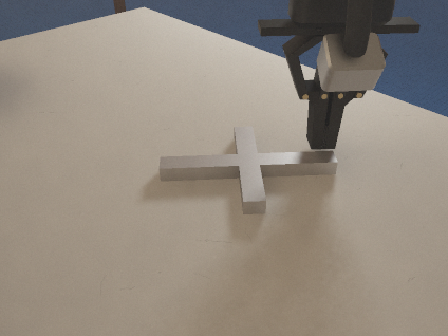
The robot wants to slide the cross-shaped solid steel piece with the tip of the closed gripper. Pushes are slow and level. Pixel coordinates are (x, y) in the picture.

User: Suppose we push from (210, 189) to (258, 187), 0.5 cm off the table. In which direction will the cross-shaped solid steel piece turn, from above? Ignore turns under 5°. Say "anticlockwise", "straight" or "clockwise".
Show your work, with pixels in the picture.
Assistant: In the picture, it goes mostly right.
The center of mass is at (248, 165).
The push's line passes below the center of mass.
Pushing right, below the center of mass, turns it counterclockwise.
Answer: anticlockwise
